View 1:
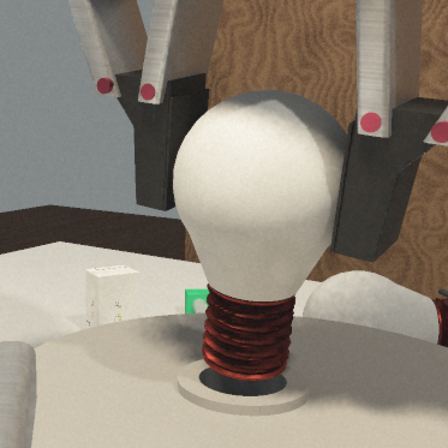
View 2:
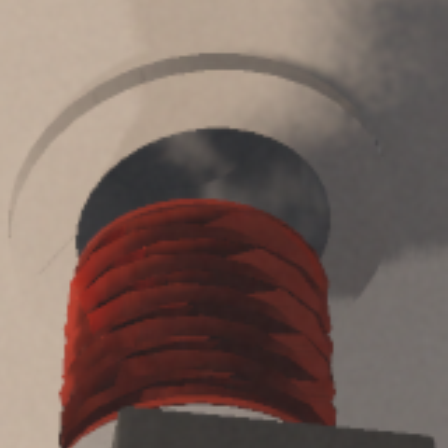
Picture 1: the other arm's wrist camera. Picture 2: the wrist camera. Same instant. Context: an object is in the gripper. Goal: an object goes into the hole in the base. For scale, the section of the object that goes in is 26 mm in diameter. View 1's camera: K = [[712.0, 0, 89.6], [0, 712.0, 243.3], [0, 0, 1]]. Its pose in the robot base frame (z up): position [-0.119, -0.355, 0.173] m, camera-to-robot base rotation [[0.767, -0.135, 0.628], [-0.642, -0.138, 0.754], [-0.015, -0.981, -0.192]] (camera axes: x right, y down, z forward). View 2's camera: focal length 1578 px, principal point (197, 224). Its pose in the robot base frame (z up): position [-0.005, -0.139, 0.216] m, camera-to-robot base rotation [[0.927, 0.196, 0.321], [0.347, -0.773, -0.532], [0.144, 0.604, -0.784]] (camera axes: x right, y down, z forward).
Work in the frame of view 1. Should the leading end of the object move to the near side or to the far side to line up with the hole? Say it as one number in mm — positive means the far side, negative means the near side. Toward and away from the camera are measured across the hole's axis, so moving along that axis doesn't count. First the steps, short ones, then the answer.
View 1: leading end at (243, 360), hole at (242, 378)
View 2: leading end at (198, 284), hole at (204, 235)
Let g be the gap along the axis, d the offset away from view 1's camera, and s the offset to the right in view 1
s ≈ 0.3 mm
In view 1 it looks 5.7 mm out along the axis: 0.93 g + 0.37 d = 5.7
In view 2 it looks -1.8 mm across the axis (right is positive): 0.99 d + 0.11 s = -1.8
Solving: g = 6.9 mm, d = -1.9 mm
=> 1.9
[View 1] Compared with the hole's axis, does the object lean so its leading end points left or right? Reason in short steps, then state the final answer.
Leading end at (243, 360)
50 mm back along its center line: (260, 202)
If it were straight, that would be at (248, 195)
The difference has a component of 12.3 px right
At about 3.62 px/mm, that's 12.3 / 3.62 = 3.4 mm
Its back end leans asin(3.4 / 50) = 4° that way, so its leading end points left
=> Left
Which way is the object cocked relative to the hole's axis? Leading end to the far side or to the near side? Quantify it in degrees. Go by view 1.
Far side, 10°
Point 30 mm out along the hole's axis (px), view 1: (244, 284)
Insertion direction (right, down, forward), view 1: [0.02, 0.98, 0.19]
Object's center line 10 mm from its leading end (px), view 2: (198, 360)
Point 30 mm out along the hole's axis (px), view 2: (254, 442)
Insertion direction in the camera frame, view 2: [-0.14, -0.60, 0.78]
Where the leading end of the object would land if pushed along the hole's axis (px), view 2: (188, 242)
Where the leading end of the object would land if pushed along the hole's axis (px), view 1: (243, 381)
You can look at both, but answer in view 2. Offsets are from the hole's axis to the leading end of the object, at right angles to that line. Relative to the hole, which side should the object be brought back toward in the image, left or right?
Right
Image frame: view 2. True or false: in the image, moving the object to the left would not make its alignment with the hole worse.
False
